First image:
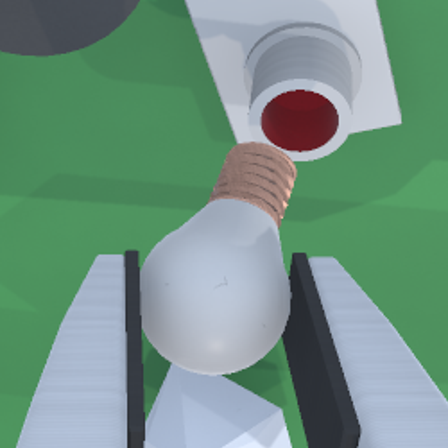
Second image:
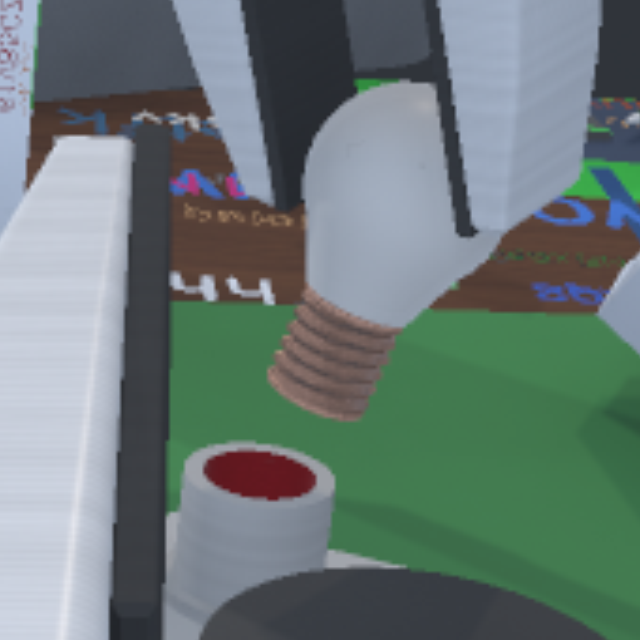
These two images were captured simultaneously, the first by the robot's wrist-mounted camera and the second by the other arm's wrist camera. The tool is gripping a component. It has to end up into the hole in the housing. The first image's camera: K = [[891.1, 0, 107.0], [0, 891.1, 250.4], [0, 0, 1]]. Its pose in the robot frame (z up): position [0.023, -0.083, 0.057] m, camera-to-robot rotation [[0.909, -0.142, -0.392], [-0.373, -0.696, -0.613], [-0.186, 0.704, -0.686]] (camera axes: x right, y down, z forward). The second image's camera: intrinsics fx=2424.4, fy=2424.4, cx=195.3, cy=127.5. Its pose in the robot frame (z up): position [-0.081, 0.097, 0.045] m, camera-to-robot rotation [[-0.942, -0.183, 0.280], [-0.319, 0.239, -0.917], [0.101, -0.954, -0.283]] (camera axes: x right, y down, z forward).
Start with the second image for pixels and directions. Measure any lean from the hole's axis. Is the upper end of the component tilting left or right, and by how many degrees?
Right, 16 degrees

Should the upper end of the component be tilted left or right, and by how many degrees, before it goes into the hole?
Left, 16 degrees

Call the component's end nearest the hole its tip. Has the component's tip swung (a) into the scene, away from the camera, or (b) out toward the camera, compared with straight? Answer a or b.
b

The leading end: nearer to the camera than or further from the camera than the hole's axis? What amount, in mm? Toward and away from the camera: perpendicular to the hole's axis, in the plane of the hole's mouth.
Nearer, 2.7 mm

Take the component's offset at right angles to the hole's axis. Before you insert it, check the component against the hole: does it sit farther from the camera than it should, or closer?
Closer

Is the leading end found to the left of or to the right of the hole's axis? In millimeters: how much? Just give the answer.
Right, 5.7 mm
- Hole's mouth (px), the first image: x=299, y=121
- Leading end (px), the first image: x=262, y=164
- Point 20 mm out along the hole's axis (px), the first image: x=295, y=188
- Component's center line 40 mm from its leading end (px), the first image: x=194, y=345
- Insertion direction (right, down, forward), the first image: [0.19, -0.70, 0.69]
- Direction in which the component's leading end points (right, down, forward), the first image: [0.37, -0.80, 0.47]
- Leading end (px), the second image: x=313, y=396
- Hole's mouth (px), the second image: x=259, y=474
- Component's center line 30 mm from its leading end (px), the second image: x=407, y=188
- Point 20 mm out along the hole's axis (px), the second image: x=276, y=332
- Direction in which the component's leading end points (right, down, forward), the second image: [-0.38, 0.90, 0.22]
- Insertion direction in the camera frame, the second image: [-0.10, 0.95, 0.28]
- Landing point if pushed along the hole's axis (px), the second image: x=302, y=488
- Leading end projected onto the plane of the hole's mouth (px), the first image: x=266, y=122
